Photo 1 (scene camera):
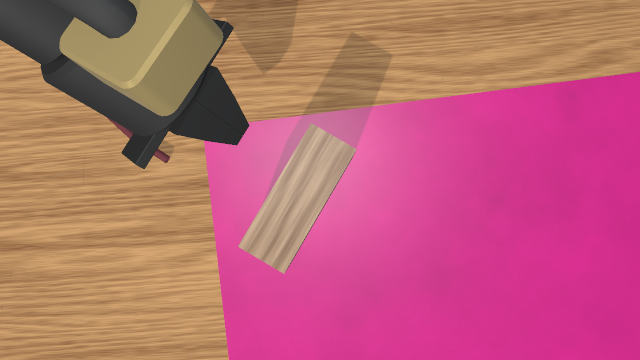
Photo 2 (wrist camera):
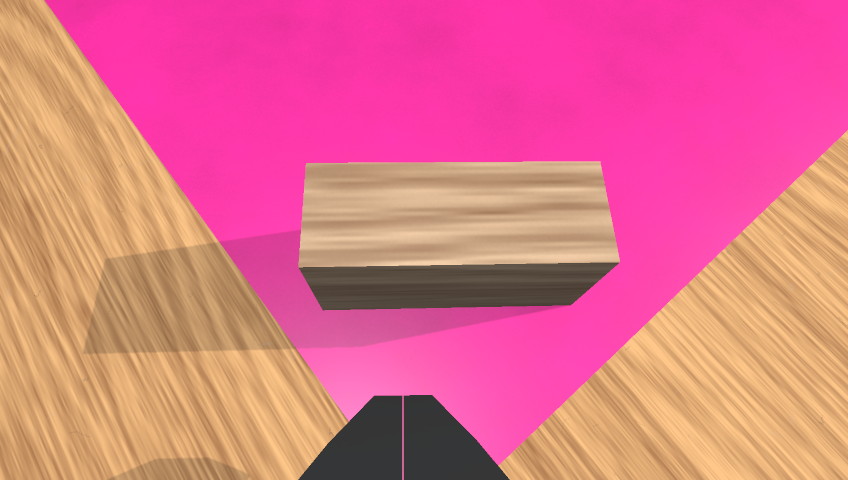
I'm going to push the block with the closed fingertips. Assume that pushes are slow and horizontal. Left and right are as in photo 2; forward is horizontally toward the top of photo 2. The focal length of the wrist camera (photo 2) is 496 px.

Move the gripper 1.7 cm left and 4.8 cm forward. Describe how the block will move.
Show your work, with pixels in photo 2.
The push goes from (403, 410) to (345, 228).
In photo 2, it goes mostly up.
The center of mass is at (451, 241). Projected to the push's height, it's at (455, 224).
The push's line passes left of the center of mass.
Pushing up, left of the center of mass, turns it clockwise.
Answer: It slides, and turns clockwise by about 20° (seen from above).
